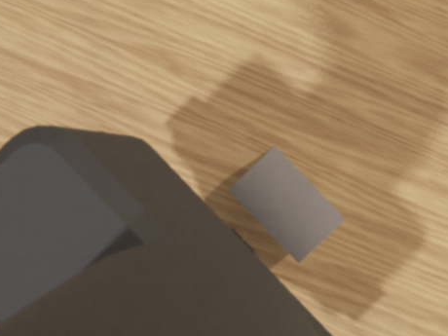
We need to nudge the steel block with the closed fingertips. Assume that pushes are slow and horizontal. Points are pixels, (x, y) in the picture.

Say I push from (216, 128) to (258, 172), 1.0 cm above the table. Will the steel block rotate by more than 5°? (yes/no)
no
